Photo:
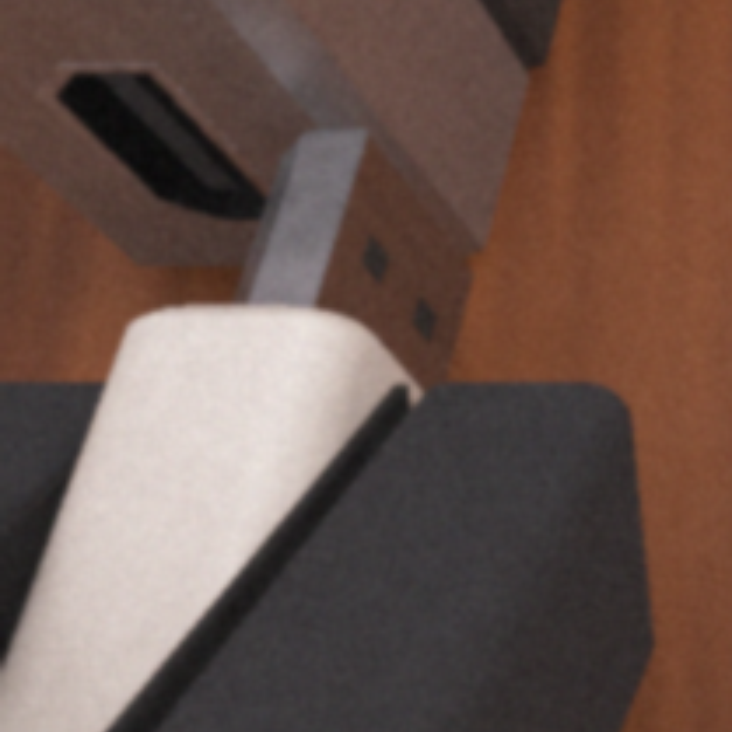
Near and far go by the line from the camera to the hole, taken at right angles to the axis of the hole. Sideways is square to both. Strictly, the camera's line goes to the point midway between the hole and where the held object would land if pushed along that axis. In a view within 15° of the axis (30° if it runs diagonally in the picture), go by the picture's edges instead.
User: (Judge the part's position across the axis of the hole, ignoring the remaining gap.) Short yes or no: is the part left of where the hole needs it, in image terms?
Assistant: No
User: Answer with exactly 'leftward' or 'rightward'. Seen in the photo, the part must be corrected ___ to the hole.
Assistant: leftward
